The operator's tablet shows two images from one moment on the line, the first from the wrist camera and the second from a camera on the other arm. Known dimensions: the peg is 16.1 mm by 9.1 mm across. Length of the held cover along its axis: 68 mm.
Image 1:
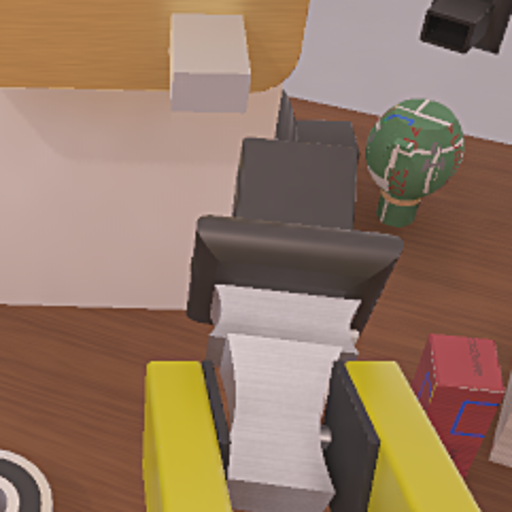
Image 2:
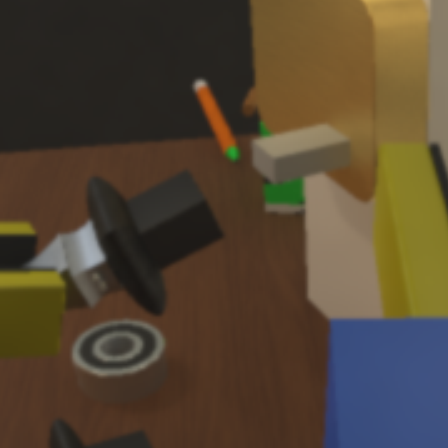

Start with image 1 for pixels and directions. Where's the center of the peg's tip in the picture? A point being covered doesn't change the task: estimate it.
(210, 93)
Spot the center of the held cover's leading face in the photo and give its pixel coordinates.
(294, 164)
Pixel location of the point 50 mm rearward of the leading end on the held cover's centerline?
(274, 400)
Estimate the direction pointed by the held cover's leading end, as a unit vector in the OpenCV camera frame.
[0.16, -0.90, 0.40]
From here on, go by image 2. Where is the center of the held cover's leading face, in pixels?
(206, 201)
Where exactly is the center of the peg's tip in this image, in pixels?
(263, 162)
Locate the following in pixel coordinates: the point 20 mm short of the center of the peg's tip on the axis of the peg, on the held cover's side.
(202, 176)
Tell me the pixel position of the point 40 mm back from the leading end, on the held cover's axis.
(82, 266)
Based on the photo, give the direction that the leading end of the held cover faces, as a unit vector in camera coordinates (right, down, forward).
[0.88, -0.46, 0.12]
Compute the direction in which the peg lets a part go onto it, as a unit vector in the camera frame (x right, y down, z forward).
[0.90, -0.22, 0.37]
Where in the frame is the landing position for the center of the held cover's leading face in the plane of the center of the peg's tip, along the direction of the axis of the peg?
(284, 182)
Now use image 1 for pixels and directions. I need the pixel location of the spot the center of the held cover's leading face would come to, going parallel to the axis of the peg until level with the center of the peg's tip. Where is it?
(282, 97)
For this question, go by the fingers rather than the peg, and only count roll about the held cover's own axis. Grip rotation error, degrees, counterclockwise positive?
+2°
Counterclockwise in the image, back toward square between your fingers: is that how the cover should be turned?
No
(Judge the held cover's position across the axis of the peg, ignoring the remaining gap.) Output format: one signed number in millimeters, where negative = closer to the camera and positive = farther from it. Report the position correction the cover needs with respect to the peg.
-4.1
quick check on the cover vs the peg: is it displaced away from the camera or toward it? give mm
away from the camera, 4.1 mm
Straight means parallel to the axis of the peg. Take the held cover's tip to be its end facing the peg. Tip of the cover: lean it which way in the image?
Left
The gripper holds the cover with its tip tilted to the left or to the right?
The tip is tilted to the right.
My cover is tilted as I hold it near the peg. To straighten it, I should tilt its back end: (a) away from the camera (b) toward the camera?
b
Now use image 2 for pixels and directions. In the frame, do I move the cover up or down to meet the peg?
up
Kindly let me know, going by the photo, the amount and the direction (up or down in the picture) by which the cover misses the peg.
Down, 7.5 mm
